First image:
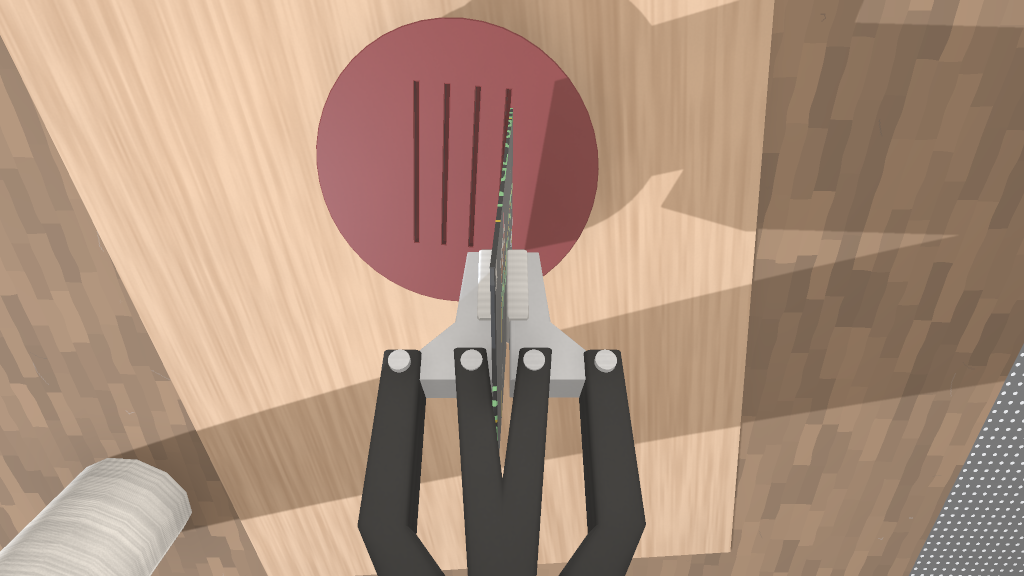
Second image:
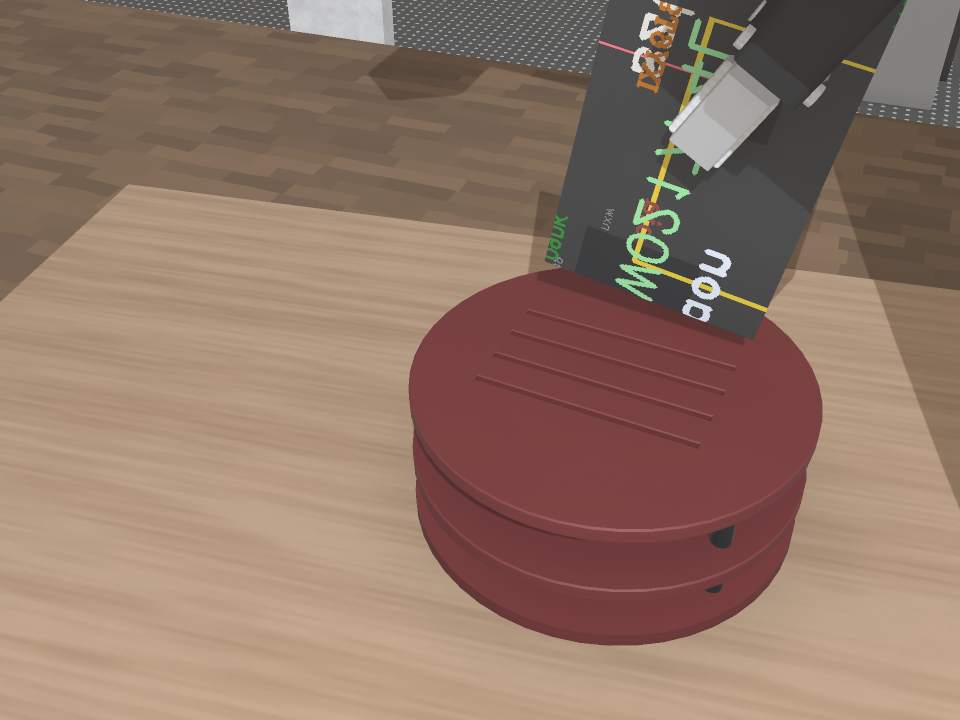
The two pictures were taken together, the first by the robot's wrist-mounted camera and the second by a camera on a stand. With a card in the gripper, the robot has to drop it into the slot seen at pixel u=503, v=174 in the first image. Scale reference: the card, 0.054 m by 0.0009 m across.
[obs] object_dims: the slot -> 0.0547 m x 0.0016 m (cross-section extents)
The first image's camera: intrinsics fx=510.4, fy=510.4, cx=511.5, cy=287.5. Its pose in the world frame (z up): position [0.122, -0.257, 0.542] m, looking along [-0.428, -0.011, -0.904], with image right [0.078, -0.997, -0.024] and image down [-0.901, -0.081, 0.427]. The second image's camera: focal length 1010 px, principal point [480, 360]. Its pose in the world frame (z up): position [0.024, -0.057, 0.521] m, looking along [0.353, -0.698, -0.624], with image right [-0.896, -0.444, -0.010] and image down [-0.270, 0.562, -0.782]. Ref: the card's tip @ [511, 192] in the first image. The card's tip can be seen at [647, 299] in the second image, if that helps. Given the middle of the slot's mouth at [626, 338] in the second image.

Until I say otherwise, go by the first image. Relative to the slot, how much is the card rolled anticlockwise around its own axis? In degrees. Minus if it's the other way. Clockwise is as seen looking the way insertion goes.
4

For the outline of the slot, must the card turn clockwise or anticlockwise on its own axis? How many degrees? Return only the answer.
Clockwise, 4°

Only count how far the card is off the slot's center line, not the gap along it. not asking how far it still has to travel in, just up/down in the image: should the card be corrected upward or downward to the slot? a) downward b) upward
b

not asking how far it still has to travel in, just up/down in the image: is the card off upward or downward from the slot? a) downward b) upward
a

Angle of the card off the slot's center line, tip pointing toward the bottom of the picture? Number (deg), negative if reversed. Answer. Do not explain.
-10

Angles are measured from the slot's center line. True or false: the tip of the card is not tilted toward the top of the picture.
False

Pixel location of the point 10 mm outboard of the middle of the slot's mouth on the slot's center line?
[502, 181]

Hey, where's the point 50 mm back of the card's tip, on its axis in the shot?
[503, 278]

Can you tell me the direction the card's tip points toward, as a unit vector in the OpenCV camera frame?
[0.04, -0.58, 0.81]

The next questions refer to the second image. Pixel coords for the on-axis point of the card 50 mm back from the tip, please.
[709, 118]

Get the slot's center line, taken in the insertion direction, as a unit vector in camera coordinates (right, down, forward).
[0.01, 0.78, 0.62]

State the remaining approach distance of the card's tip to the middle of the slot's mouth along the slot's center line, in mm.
10.8 mm

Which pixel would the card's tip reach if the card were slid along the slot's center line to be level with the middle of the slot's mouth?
[643, 334]

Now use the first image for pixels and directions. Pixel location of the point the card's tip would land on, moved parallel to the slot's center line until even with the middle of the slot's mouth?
[511, 184]

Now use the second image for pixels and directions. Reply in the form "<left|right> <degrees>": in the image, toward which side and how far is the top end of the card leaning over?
right 10
